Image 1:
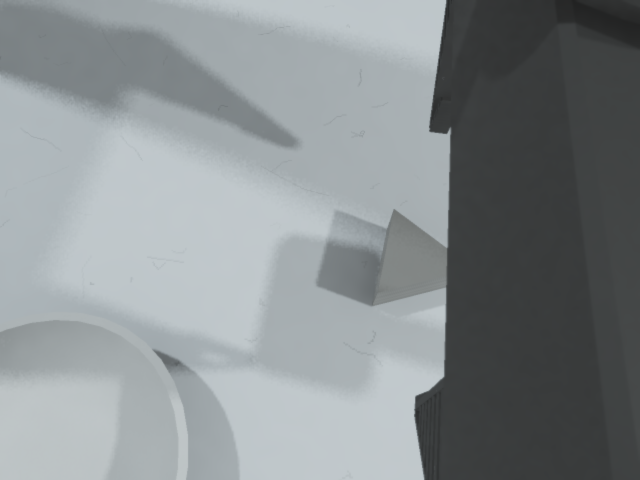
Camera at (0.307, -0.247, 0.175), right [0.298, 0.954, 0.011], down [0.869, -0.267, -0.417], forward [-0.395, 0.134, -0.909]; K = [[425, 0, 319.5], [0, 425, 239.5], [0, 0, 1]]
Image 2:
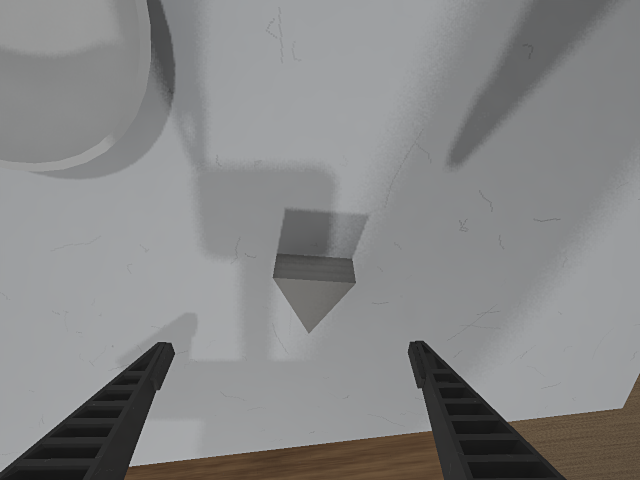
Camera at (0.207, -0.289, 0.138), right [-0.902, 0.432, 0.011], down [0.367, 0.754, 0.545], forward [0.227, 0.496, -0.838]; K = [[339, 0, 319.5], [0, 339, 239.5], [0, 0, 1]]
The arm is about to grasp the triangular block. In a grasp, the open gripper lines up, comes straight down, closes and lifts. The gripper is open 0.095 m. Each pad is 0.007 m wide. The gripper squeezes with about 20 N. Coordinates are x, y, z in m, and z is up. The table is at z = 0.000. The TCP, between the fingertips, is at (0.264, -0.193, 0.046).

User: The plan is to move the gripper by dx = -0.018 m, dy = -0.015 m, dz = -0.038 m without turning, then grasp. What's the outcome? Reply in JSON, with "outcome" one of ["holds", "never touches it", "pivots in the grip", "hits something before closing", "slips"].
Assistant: {"outcome": "never touches it"}

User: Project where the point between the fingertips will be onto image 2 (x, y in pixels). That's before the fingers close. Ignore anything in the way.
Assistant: (315, 249)

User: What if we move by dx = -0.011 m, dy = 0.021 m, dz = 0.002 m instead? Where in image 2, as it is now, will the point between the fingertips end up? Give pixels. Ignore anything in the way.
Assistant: (337, 371)

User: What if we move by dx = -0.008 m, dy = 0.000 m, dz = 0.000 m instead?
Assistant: (308, 341)
